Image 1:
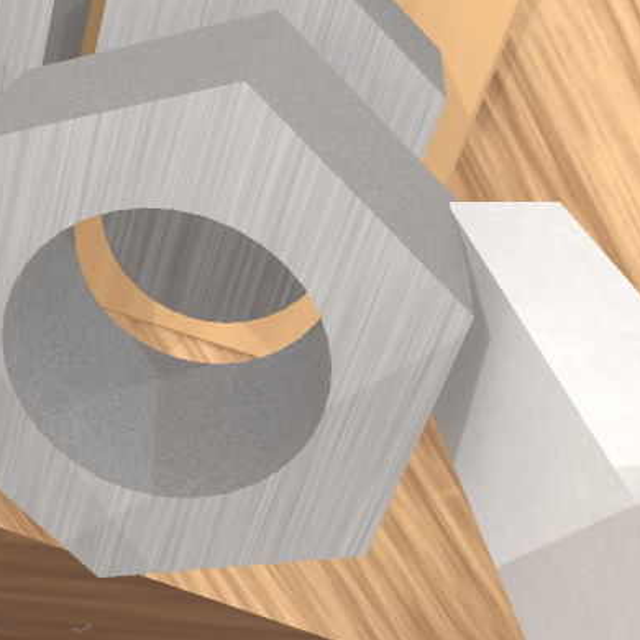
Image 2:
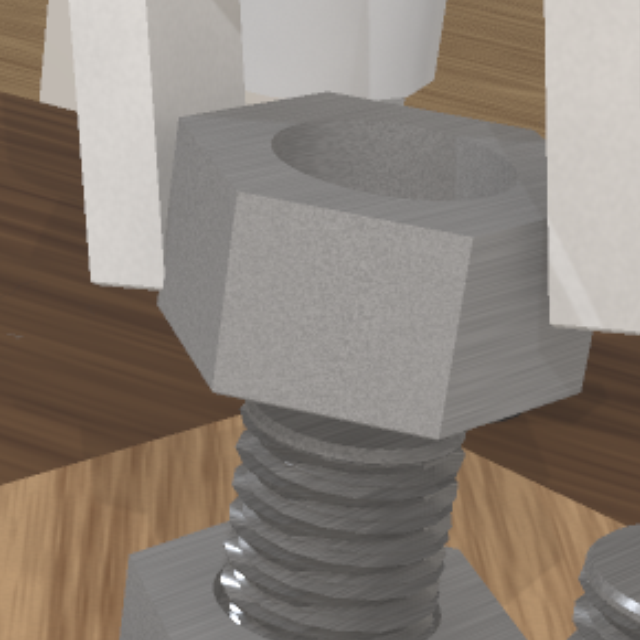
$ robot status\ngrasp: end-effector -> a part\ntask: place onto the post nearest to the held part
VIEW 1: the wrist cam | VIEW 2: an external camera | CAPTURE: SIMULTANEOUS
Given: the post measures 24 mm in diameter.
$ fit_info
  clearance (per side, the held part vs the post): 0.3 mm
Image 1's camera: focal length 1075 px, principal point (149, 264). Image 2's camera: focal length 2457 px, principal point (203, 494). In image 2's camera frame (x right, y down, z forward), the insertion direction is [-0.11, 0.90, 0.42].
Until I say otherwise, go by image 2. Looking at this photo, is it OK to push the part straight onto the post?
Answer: Yes. It's lined up and straight, so guide it straight on.

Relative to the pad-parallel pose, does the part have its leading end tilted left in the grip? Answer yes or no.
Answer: Yes
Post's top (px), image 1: (216, 220)
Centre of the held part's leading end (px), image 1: (206, 246)
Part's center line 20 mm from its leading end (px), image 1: (163, 359)
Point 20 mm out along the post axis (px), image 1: (178, 320)
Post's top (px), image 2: (357, 405)
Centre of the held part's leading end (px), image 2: (365, 350)
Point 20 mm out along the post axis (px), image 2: (385, 221)
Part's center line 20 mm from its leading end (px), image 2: (394, 162)
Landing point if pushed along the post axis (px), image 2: (356, 405)
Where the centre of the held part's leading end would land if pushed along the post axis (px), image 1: (216, 219)
